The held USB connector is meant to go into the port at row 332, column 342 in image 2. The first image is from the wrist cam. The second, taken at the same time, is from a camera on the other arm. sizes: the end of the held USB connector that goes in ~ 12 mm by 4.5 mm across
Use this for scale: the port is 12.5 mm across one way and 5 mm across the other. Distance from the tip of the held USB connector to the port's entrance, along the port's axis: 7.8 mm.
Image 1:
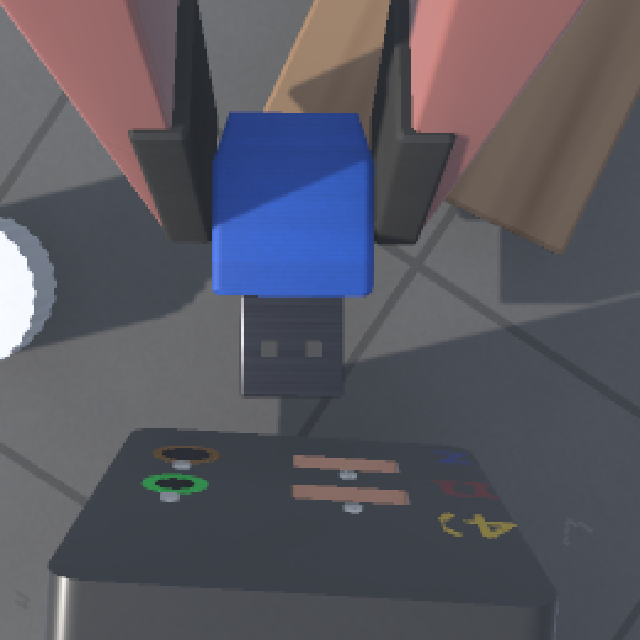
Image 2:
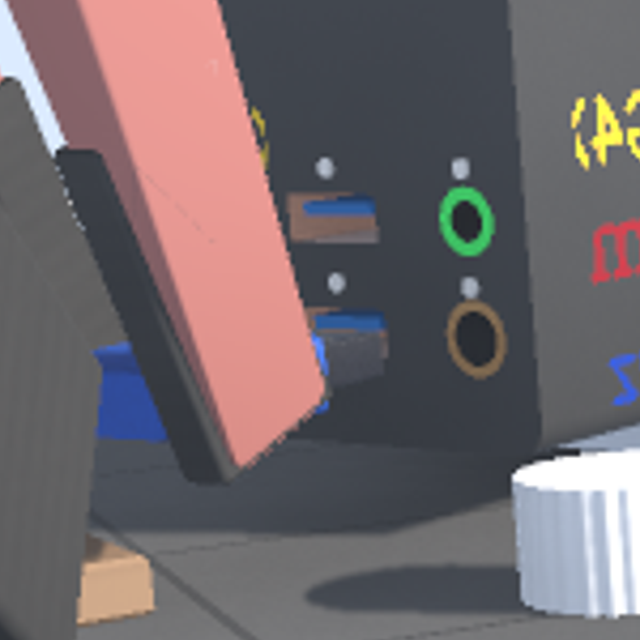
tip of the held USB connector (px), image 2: (338, 351)
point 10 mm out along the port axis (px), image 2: (274, 345)
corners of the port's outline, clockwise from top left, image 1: (292, 455), (396, 461), (400, 473), (292, 466)
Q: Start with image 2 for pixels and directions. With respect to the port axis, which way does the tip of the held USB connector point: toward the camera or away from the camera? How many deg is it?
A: away, 3 degrees
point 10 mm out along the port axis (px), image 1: (351, 380)
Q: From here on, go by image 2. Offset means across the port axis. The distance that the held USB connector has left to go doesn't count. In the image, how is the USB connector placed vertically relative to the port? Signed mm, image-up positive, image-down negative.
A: -1.9 mm
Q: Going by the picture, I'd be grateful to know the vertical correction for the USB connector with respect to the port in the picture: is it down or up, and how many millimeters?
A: Up, 1.9 mm
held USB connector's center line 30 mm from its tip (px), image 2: (126, 400)
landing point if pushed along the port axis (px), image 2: (391, 340)
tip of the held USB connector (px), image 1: (291, 393)
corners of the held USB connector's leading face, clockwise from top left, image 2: (292, 328), (381, 331), (385, 375), (296, 371)
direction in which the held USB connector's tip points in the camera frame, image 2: [0.50, -0.23, 0.84]
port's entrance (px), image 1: (345, 464)
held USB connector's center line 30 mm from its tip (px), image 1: (293, 139)
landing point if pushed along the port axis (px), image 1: (287, 459)
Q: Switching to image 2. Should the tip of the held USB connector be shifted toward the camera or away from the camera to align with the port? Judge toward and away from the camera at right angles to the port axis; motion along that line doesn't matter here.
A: away
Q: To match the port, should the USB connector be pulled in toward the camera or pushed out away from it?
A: Pushed out
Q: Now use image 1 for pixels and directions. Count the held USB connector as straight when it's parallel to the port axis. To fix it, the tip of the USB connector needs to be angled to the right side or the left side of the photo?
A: It needs to be angled to the left side.
